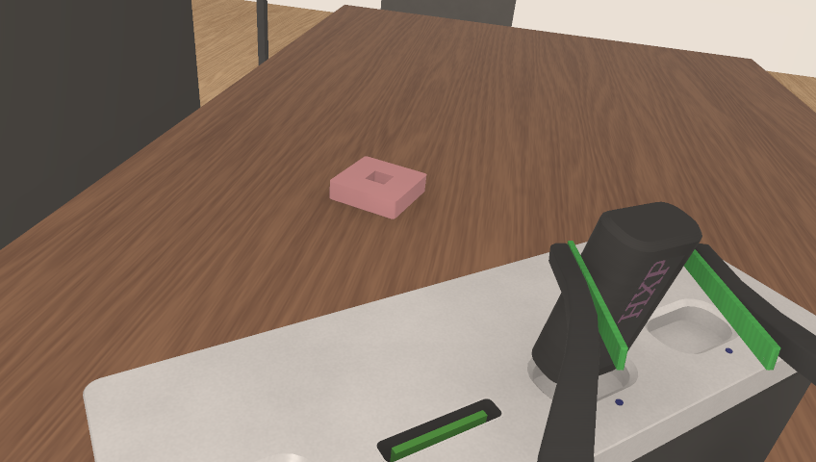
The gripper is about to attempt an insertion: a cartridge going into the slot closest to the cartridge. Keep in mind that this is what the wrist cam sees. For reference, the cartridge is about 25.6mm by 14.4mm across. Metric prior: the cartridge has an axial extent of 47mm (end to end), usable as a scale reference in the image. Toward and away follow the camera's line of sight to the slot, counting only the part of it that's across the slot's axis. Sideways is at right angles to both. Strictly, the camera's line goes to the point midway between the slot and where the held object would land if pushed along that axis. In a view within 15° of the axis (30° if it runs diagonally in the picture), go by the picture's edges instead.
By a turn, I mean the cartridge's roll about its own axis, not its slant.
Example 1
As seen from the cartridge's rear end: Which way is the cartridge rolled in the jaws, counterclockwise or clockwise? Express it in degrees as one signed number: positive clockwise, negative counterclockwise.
-28.9

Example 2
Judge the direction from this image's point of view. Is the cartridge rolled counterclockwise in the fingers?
Yes

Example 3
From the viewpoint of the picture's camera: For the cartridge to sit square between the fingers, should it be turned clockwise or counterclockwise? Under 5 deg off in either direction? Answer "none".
Clockwise

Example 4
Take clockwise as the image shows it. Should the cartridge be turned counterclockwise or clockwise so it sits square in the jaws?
Clockwise
